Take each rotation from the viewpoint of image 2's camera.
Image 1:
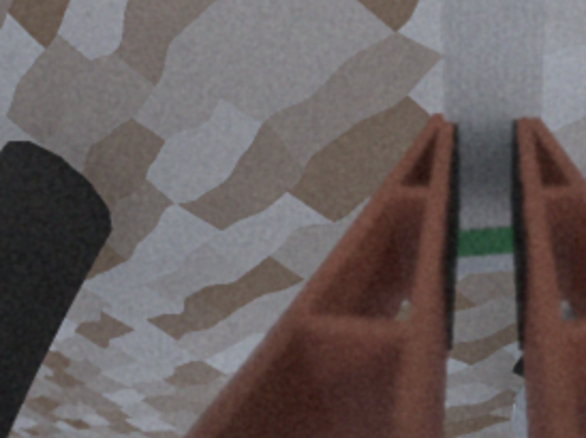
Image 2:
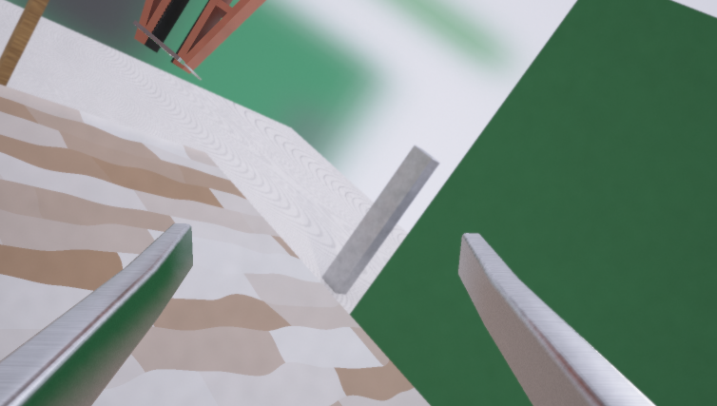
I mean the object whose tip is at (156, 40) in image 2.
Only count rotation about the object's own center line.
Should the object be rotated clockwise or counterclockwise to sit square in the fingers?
Counterclockwise

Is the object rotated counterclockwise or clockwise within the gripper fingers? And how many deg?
7 degrees clockwise
